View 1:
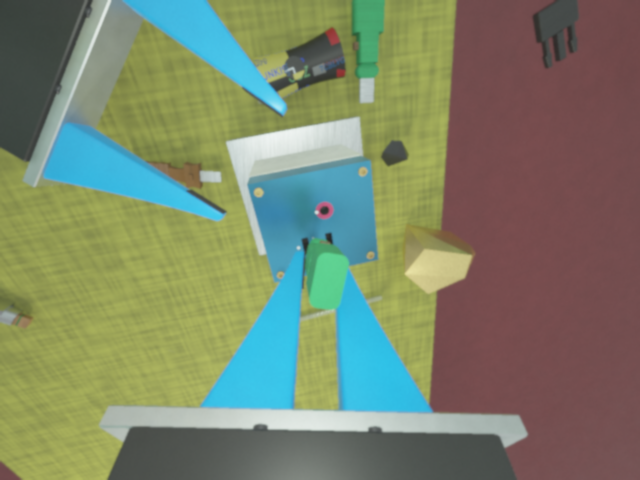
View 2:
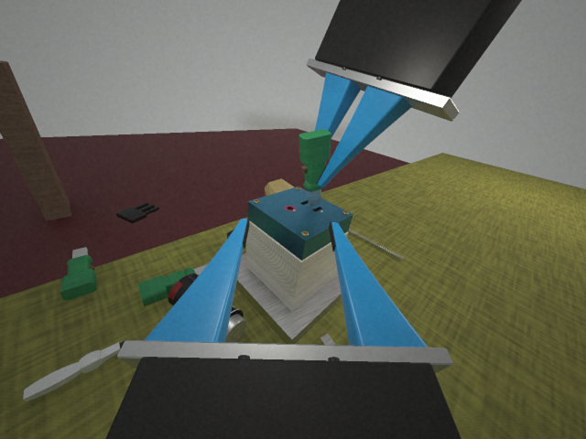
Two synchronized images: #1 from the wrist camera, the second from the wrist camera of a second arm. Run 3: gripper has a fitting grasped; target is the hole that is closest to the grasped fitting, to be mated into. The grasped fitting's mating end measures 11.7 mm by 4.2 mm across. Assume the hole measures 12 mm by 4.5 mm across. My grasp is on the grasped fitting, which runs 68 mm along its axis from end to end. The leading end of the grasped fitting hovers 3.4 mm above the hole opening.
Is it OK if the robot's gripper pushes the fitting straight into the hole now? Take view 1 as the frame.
Not yet. Swing the fitting's back end 14° away from the camera, pivoting on its leading end. Turn it 22° counterclockwise, as seen from its back end. Move the fitting 4.6 mm left. Then slide it straight in.
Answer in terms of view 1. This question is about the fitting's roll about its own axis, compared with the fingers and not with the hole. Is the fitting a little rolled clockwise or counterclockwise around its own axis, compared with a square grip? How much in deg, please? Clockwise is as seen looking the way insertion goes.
Clockwise, 9°
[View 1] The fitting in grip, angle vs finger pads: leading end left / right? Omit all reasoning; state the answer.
Left
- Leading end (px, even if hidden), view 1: [313, 246]
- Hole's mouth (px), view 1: [306, 246]
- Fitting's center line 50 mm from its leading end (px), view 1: [323, 269]
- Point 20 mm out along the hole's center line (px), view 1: [309, 261]
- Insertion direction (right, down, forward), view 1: [-0.15, -0.42, 0.90]
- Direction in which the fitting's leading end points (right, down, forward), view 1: [-0.11, -0.19, 0.98]
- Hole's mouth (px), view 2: [317, 209]
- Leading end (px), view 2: [314, 204]
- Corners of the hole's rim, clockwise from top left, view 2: [311, 209], [319, 206], [323, 208], [315, 211]
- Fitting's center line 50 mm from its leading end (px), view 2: [314, 155]
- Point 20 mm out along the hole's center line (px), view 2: [321, 190]
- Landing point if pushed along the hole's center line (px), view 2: [313, 207]
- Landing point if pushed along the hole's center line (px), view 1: [313, 244]
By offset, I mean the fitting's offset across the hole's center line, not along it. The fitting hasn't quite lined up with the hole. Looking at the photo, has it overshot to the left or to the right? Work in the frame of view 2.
It has overshot to the left.
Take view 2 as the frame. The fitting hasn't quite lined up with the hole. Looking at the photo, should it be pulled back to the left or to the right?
It should be pulled back to the right.
